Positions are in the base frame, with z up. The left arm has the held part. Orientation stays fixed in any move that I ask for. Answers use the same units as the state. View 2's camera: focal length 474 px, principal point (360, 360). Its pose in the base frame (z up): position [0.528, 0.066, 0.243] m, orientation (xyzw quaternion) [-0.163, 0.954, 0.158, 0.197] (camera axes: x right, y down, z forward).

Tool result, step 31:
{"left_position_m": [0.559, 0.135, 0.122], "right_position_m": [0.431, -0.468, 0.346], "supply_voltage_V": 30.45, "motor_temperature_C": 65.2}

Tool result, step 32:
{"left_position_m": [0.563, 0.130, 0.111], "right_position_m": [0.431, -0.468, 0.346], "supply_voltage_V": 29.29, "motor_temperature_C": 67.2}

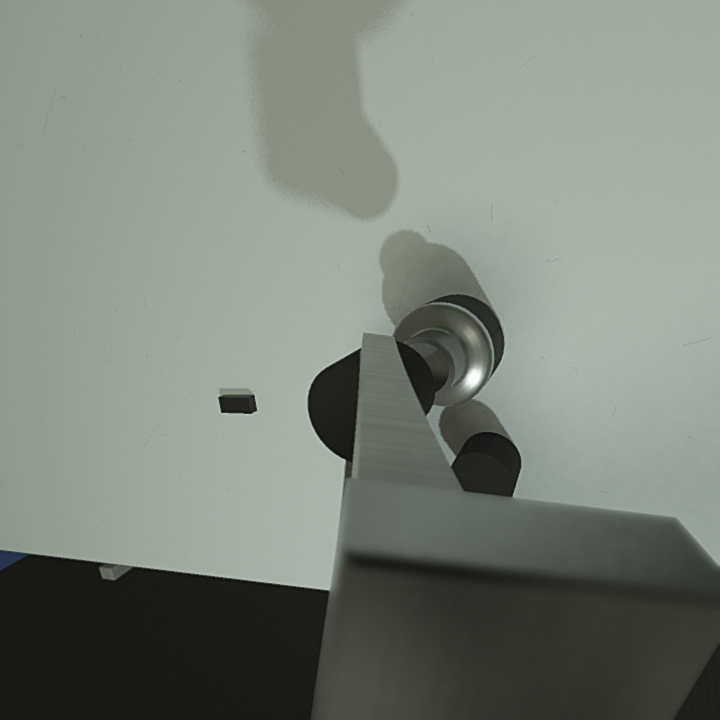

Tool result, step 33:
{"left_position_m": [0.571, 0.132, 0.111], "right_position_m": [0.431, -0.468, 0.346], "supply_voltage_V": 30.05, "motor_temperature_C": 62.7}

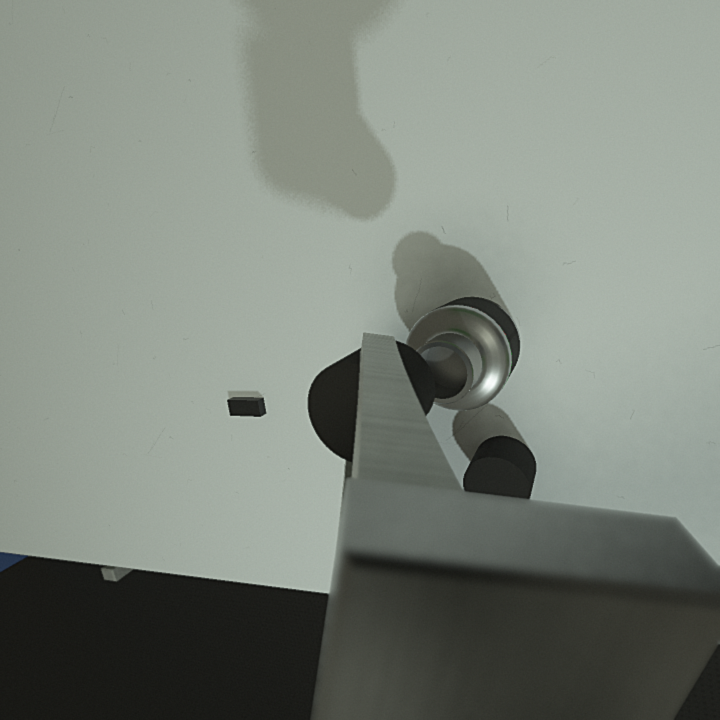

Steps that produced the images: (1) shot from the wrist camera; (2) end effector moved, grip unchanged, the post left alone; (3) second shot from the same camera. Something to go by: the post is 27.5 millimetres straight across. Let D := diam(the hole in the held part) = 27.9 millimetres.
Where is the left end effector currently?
[0.571, 0.132, 0.111]
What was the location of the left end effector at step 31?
[0.559, 0.135, 0.122]
